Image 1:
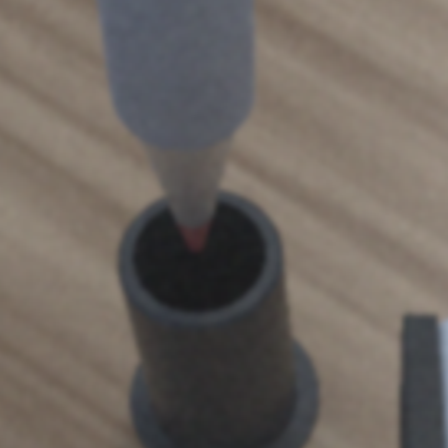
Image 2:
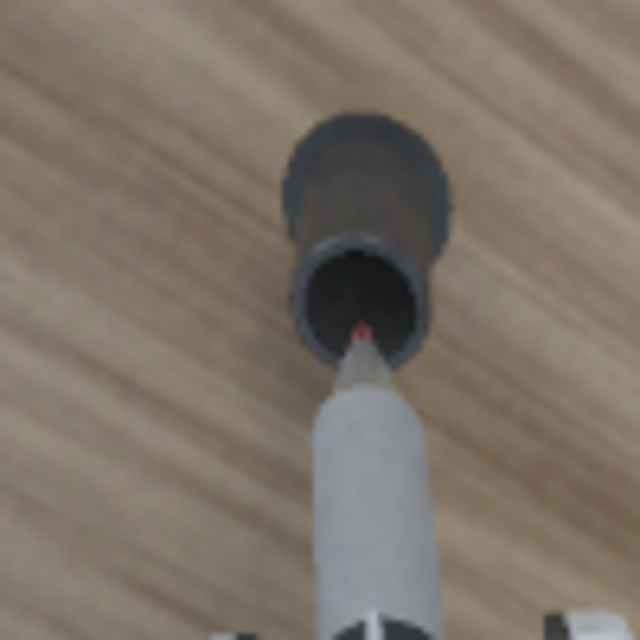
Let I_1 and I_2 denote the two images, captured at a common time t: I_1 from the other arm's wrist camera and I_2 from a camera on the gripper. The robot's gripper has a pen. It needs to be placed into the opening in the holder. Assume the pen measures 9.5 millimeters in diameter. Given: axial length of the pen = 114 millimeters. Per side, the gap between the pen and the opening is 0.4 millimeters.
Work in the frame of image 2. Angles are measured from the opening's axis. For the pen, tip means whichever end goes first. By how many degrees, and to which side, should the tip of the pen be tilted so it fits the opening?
3.6° to the right
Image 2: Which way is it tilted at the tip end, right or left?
left
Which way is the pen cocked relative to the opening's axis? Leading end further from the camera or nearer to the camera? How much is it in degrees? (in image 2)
nearer, 1.2°
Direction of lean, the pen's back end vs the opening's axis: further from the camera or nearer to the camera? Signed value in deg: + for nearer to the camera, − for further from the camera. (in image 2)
-1.2
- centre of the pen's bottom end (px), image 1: x=196, y=245
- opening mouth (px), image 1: x=199, y=254
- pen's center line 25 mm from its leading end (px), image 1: x=179, y=38
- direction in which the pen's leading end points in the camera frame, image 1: [-0.06, 0.39, 0.92]
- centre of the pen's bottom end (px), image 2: x=361, y=328
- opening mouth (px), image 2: x=360, y=308
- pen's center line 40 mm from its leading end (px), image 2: x=377, y=577
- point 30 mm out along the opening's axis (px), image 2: x=350, y=473
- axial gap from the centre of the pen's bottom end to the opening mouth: 2.4 mm
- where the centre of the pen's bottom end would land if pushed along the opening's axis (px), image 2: x=361, y=316
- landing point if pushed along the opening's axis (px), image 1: x=199, y=263
